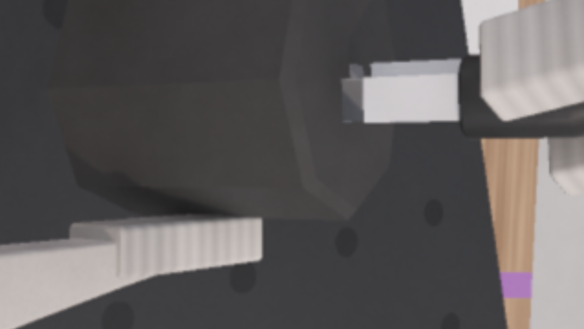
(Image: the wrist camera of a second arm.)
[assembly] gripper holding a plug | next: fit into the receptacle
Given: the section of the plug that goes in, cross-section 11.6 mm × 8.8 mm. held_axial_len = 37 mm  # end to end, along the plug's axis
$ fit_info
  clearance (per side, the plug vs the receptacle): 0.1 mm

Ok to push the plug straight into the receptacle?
No. Shift the plug 6 mm to the far side. Then push it straight in.
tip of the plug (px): (376, 100)
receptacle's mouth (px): (357, 100)
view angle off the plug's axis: 68°
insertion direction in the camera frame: [-0.92, 0.01, 0.40]
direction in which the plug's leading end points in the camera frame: [-0.91, 0.01, 0.40]
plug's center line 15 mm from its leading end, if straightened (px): (471, 97)
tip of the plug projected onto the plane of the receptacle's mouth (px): (343, 101)
